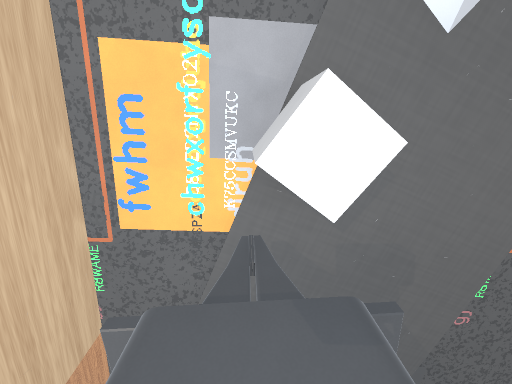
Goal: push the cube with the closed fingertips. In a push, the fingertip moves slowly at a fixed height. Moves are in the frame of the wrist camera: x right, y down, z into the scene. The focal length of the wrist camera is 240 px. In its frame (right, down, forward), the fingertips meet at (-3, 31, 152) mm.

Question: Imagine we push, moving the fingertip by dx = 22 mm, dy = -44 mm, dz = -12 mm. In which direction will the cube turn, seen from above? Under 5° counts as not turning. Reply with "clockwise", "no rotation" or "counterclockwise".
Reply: clockwise
